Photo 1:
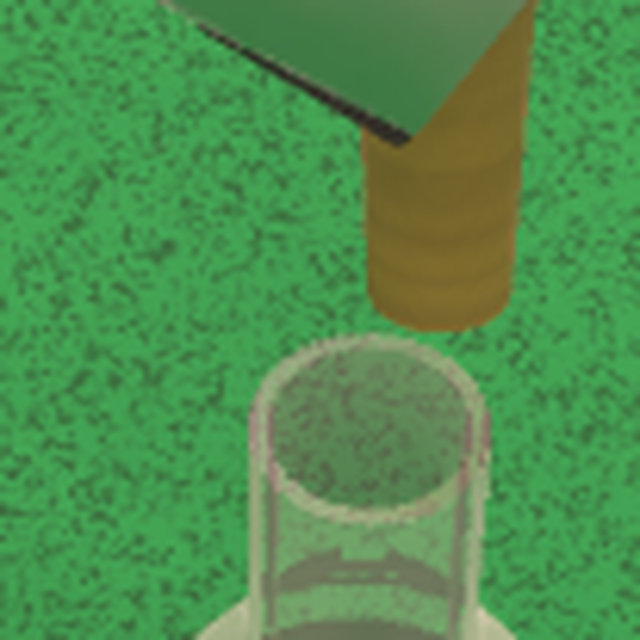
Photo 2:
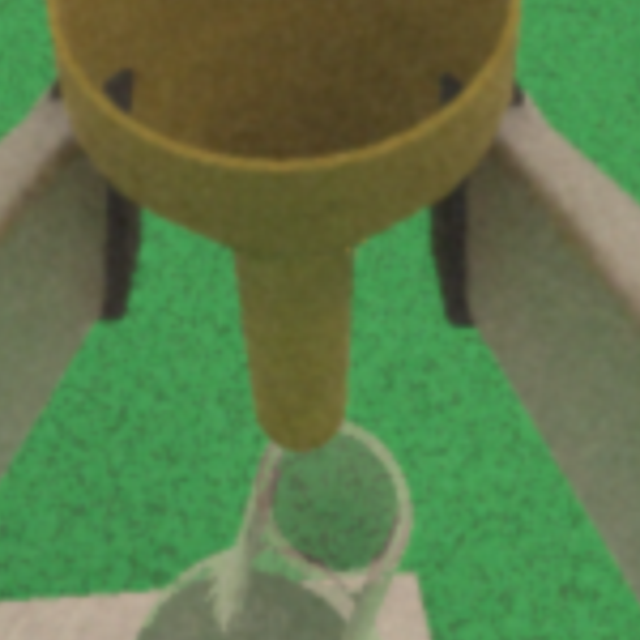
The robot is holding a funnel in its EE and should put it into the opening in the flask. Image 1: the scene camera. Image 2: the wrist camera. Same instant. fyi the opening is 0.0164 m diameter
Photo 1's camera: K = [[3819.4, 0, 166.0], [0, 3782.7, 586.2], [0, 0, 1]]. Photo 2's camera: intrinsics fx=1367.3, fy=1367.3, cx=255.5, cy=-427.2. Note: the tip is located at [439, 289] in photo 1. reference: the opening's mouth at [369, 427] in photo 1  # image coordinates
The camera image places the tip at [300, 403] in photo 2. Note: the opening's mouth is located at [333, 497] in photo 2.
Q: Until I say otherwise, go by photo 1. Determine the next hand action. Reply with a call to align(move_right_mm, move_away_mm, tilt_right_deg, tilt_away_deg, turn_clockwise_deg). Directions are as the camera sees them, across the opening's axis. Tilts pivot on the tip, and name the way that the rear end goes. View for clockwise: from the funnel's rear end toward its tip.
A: align(-5.0, -5.5, 2, -12, 0)
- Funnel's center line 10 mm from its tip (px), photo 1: [441, 186]
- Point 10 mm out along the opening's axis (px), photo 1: [372, 349]
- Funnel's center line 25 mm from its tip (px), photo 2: [295, 277]
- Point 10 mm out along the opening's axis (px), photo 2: [350, 448]
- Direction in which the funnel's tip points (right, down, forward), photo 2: [0.04, 0.87, 0.50]
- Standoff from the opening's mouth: 11.0 mm
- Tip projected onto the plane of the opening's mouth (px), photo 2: [283, 456]
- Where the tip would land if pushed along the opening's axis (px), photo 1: [434, 376]

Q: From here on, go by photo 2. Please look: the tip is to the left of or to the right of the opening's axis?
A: Left

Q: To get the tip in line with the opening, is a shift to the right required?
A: Yes
